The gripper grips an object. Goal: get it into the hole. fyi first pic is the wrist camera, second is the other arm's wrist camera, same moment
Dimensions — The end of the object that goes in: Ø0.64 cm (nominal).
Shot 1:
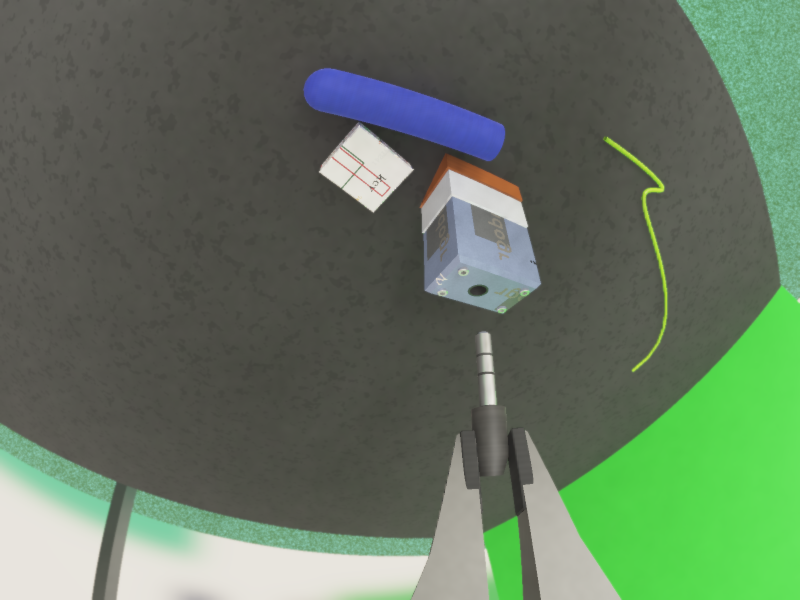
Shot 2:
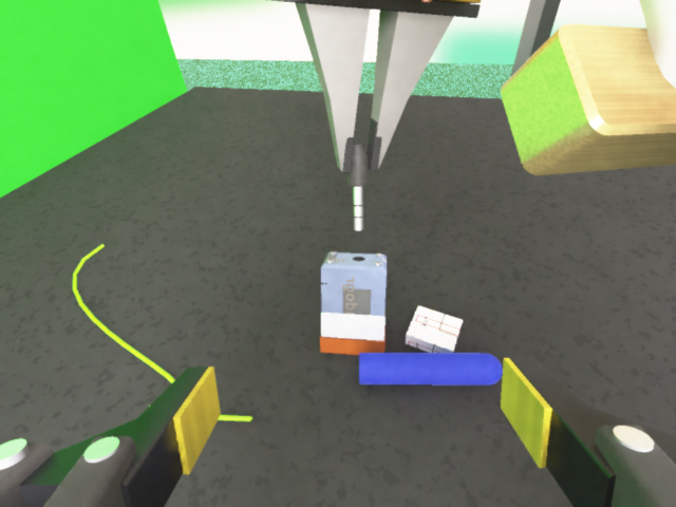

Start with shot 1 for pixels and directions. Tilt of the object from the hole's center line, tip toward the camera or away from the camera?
Toward

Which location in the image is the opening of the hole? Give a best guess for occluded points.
(478, 290)

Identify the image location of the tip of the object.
(482, 333)

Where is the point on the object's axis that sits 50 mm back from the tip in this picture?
(491, 463)

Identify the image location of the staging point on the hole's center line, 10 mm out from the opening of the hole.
(480, 311)

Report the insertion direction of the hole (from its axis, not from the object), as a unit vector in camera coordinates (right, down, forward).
[0.03, -0.84, 0.54]

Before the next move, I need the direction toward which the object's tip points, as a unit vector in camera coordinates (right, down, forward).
[0.01, -0.88, 0.48]

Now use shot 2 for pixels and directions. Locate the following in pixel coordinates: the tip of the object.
(358, 230)

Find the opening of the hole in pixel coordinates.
(358, 258)

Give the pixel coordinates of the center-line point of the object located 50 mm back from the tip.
(357, 152)

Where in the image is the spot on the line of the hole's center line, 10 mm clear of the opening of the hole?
(359, 244)

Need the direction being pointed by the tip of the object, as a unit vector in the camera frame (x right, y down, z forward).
[0.03, 0.96, 0.28]

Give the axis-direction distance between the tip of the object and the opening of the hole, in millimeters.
19.9 mm

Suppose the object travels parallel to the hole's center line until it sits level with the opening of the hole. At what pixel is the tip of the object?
(358, 258)

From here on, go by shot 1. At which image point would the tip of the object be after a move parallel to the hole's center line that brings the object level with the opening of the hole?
(478, 291)
